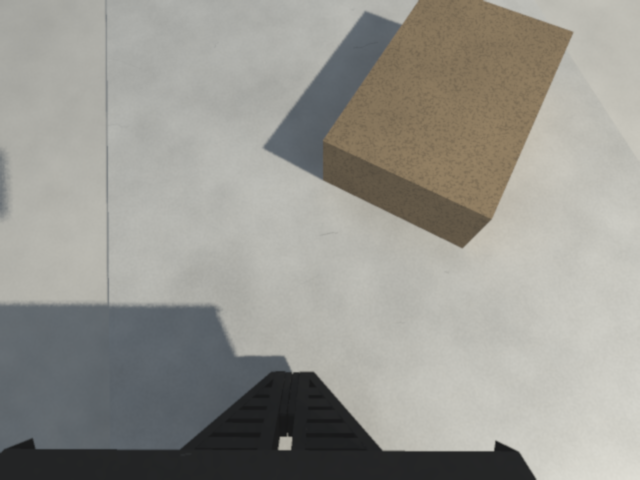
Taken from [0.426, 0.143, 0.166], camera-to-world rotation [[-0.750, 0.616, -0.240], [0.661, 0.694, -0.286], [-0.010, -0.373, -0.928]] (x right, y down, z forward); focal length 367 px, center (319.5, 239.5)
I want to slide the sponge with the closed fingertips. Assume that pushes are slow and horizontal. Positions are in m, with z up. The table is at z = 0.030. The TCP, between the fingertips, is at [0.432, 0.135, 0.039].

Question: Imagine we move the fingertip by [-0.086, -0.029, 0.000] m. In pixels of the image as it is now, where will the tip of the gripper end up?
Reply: [409, 173]

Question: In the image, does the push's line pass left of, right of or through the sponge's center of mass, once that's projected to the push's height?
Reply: Through it

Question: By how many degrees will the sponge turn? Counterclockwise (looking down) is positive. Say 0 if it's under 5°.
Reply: 0
